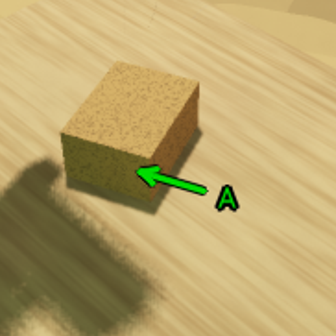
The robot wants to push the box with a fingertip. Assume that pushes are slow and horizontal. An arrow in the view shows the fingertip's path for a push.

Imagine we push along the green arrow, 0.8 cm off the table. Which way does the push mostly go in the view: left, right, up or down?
left

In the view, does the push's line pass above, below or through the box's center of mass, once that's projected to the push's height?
Below it

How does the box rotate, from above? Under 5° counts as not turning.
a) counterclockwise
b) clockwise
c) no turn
b
